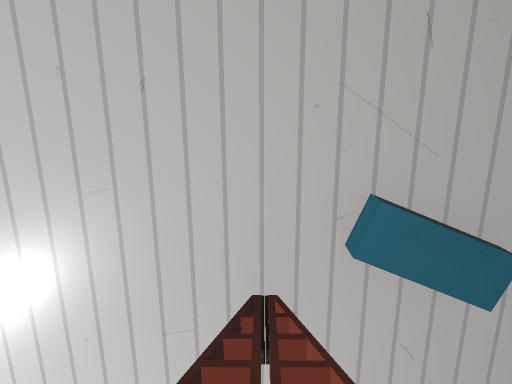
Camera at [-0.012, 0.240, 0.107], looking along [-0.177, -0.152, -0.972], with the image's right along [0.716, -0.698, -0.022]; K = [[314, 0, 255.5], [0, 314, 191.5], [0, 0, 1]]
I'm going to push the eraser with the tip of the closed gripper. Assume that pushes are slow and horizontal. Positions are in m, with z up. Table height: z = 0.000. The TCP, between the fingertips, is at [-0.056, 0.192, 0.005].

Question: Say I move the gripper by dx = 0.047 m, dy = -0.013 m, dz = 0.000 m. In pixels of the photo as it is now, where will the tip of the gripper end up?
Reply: [388, 241]

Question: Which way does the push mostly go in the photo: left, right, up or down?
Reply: right

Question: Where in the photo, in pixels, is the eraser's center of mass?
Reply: [429, 252]

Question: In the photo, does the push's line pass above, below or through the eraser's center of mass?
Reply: Above it

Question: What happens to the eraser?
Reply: It slides, and turns clockwise by about 25° (seen from above).
